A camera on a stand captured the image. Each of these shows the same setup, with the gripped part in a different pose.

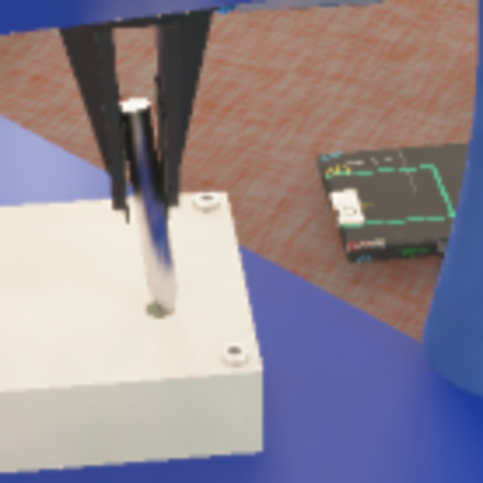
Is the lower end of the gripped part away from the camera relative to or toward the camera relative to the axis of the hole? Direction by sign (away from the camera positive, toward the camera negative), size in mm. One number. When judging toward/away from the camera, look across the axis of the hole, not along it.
+0.1
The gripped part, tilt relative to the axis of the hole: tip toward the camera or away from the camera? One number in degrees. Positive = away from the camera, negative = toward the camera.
-12
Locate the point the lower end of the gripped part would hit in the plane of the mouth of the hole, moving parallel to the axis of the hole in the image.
(166, 308)

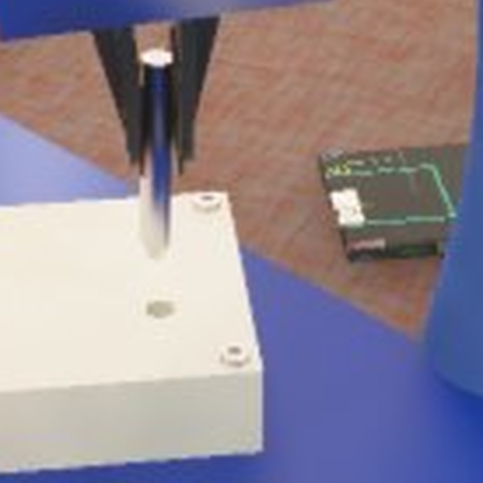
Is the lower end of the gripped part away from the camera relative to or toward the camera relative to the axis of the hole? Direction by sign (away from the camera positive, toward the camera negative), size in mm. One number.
+3.5
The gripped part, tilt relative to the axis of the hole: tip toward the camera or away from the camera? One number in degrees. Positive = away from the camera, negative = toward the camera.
-4
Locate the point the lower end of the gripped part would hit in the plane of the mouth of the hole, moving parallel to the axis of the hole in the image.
(158, 300)
